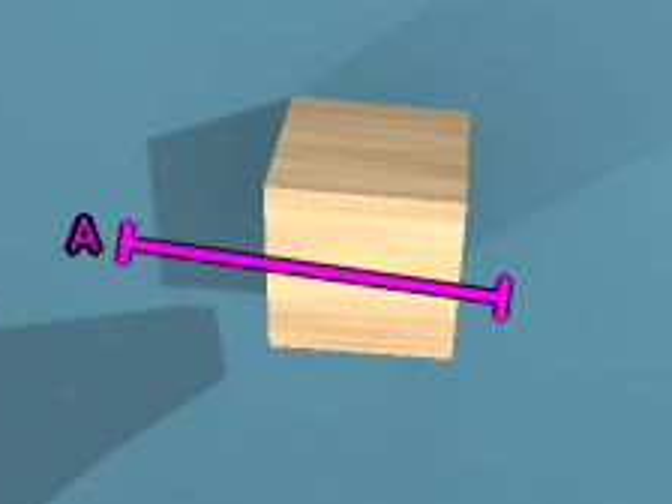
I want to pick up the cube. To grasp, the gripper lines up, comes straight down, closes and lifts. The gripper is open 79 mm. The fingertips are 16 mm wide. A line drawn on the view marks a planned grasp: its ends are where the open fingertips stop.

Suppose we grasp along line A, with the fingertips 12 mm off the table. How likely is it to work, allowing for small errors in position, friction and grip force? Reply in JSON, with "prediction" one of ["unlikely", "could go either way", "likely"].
{"prediction": "likely"}
